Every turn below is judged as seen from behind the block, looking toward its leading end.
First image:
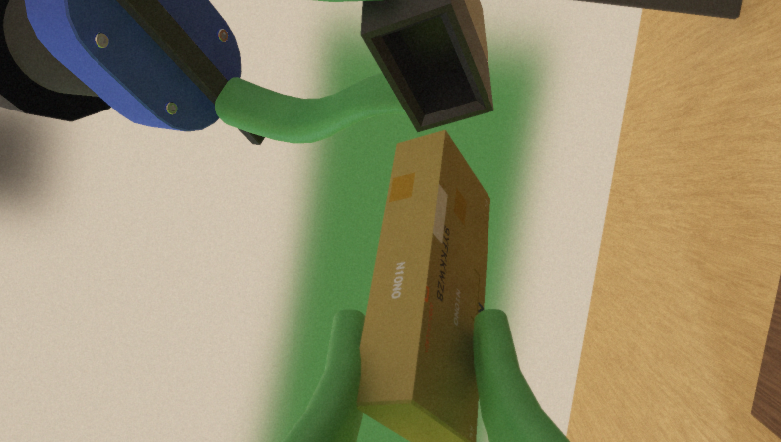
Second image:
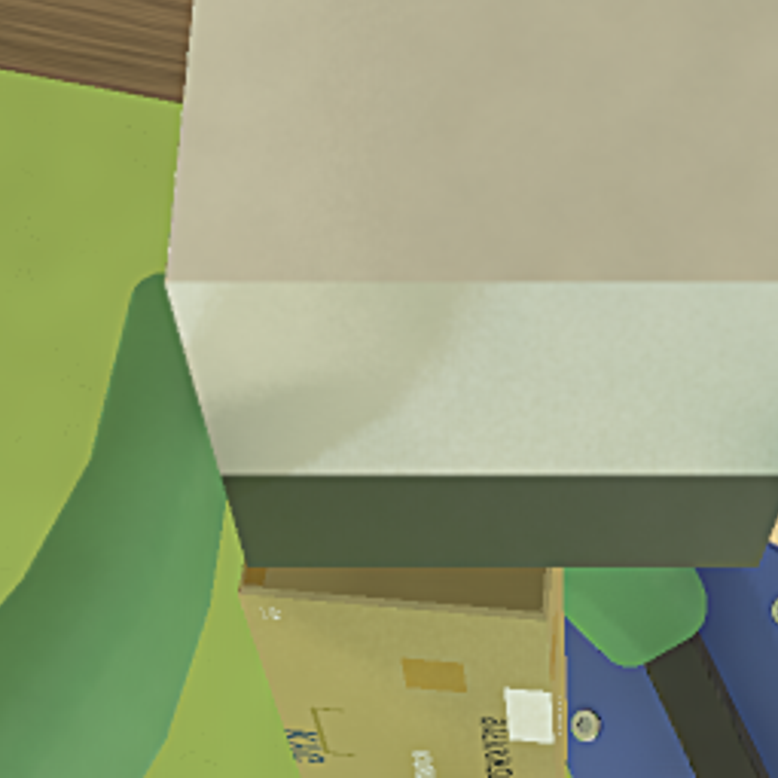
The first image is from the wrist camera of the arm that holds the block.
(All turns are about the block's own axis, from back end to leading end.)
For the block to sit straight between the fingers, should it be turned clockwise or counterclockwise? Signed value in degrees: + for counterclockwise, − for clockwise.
-29
